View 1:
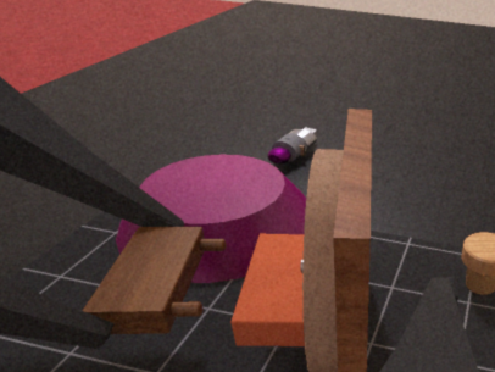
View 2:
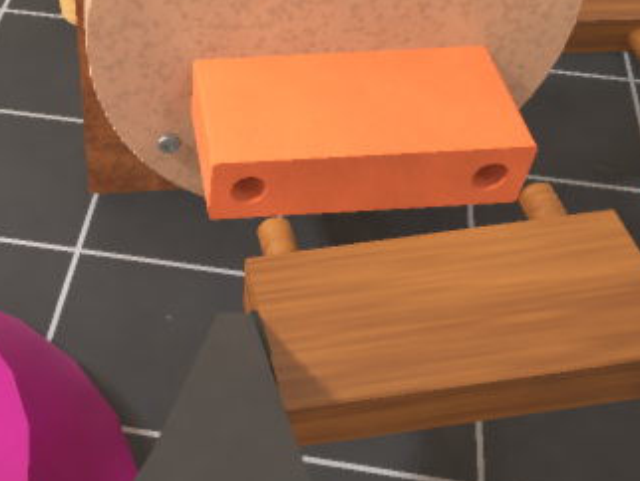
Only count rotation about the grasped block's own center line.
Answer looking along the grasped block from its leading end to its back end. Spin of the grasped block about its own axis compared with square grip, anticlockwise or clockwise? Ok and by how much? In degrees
3.1 degrees clockwise
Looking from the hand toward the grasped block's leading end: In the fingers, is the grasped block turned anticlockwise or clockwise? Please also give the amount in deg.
3.1 degrees anticlockwise
